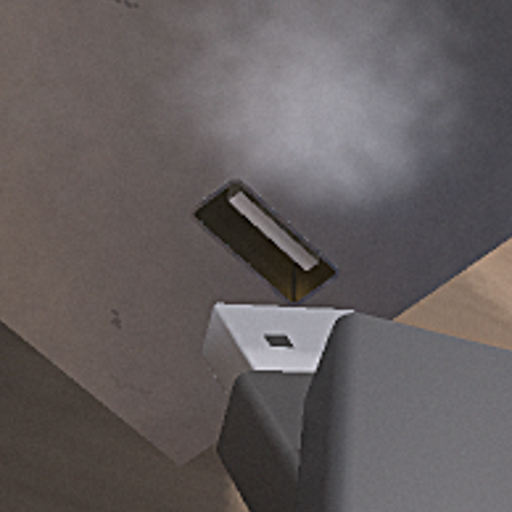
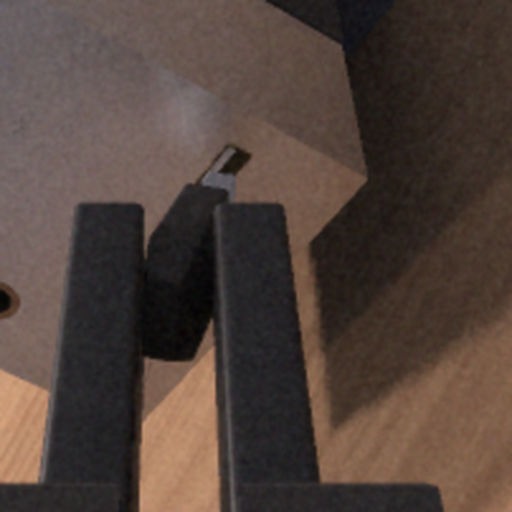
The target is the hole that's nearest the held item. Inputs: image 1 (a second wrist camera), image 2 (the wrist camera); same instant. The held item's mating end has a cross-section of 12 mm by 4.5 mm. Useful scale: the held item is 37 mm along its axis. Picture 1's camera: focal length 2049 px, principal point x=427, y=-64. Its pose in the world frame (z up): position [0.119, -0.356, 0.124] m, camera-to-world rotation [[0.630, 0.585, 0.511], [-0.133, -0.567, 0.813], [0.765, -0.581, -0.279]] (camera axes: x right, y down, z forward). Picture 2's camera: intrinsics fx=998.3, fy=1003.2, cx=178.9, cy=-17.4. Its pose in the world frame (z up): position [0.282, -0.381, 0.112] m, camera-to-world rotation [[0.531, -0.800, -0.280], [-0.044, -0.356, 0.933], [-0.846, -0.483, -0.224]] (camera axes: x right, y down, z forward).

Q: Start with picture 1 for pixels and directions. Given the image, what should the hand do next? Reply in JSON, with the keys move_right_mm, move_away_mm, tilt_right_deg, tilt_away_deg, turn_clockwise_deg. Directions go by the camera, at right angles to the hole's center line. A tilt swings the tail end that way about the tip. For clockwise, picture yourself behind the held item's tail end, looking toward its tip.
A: {"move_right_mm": -1.4, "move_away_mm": -0.3, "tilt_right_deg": -20, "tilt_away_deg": 8, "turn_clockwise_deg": 32}
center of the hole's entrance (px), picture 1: x=265, y=243
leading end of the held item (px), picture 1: x=278, y=330
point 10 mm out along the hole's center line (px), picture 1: x=261, y=320
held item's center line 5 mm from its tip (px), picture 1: x=300, y=363
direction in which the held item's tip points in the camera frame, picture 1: [-0.39, -0.33, 0.86]
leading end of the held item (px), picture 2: x=221, y=208
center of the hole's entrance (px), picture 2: x=220, y=172
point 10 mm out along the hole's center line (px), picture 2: x=220, y=212
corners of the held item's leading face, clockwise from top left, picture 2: x=209, y=171, x=236, y=175, x=232, y=245, x=205, y=240
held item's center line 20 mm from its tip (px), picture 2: x=192, y=261
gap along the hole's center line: 10.7 mm
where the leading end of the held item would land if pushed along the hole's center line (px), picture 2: x=221, y=166
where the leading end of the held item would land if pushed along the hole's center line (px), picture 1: x=282, y=247
